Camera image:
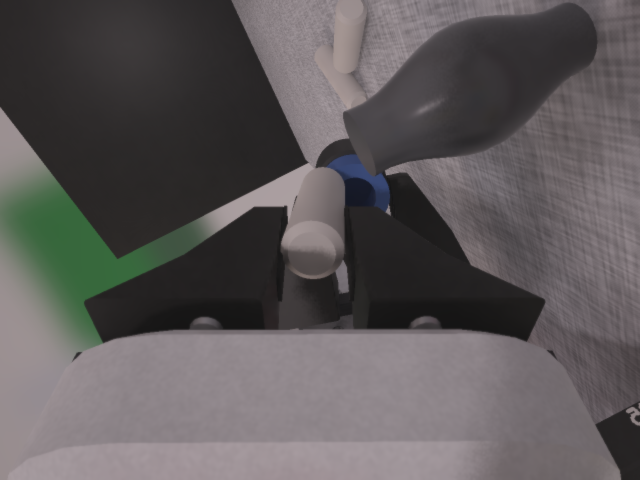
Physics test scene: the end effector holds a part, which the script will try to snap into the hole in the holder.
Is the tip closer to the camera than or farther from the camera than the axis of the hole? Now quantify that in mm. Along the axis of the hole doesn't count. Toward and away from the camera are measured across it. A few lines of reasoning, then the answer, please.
Tip at (323, 187), hole at (354, 198)
Gap along the axis ≈ 0.5 mm
Pushed straight in, it lands at (323, 186)
Its miss has a component of 17.0 px closer to the camera
Scale that way ≈ 2.68 px/mm
Offset = 17.0 / 2.68 = 6.3 mm
Answer: 6.3 mm closer
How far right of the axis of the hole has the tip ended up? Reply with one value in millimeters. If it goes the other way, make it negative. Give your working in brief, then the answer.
Tip at (323, 187), hole at (354, 198)
Gap along the axis ≈ 0.5 mm
Pushed straight in, it lands at (323, 186)
Its miss has a component of 28.9 px left
Scale that way ≈ 2.8 px/mm
Offset = 28.9 / 2.8 = 10.3 mm
Answer: -10.3
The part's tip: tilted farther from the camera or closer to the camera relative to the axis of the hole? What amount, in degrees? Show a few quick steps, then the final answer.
Tip at (323, 187)
50 mm back along its center line: (313, 243)
If it were straight, that would be at (326, 246)
The difference has a component of 4.3 px closer to the camera
At about 3.7 px/mm, that's 4.3 / 3.7 = 1.2 mm
Its rear end leans asin(1.2 / 50) = 1° that way, so its tip points farther from the camera
Answer: 1° farther
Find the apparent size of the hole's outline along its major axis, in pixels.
43
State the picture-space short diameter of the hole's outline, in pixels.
40
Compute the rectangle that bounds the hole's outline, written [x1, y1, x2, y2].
[333, 177, 376, 218]
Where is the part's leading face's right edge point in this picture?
(339, 184)
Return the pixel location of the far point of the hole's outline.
(357, 218)
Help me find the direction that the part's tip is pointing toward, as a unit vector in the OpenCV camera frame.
[0.06, -0.39, 0.92]
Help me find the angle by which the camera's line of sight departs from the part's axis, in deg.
16
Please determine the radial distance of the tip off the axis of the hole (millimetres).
12.1
